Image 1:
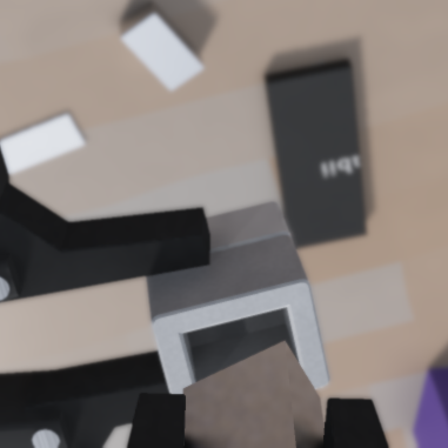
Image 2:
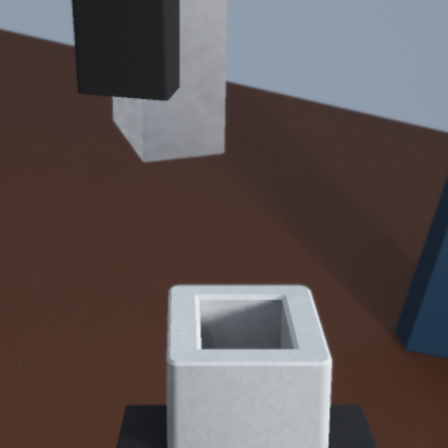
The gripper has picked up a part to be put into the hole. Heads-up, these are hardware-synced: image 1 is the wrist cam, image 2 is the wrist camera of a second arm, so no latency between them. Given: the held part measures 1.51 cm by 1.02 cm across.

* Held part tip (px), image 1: (251, 391)
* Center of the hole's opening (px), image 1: (242, 353)
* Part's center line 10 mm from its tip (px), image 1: (254, 440)
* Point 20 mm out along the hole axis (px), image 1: (262, 431)
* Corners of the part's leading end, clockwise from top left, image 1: (182, 387), (284, 339), (320, 396), (220, 442)
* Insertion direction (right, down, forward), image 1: [-0.13, -0.36, 0.92]
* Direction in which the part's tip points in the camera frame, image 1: [-0.02, -0.39, 0.92]
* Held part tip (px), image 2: (166, 137)
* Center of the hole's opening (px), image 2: (244, 320)
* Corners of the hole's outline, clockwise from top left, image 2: (199, 295), (282, 295), (294, 347), (201, 347)
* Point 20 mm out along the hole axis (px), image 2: (246, 174)
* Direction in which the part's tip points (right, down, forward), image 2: [0.00, 0.93, 0.37]
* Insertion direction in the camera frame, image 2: [0.00, 0.96, 0.26]
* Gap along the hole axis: 24.9 mm
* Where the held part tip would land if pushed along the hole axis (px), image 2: (167, 320)
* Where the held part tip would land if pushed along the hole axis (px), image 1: (228, 297)
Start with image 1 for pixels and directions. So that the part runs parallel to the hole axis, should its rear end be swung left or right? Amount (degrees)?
Right, 6.5°
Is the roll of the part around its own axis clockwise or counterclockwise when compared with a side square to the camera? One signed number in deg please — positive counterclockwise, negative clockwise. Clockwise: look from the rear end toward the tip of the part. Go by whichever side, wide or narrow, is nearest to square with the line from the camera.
+25.7
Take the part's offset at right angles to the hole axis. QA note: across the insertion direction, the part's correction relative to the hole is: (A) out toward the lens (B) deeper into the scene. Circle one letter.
B
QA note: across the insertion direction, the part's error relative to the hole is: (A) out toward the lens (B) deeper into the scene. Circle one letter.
A
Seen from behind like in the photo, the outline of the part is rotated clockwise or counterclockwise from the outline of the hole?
counterclockwise
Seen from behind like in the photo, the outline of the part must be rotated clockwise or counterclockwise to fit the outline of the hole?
clockwise
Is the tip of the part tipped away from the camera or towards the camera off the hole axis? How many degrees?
Towards, 0.1°
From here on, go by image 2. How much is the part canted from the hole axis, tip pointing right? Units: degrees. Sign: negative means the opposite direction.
-0.3
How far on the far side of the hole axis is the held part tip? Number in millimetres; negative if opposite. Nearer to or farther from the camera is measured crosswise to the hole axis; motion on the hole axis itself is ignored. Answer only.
-0.4
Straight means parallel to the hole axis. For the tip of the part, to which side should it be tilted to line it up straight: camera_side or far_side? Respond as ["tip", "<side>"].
["tip", "camera_side"]
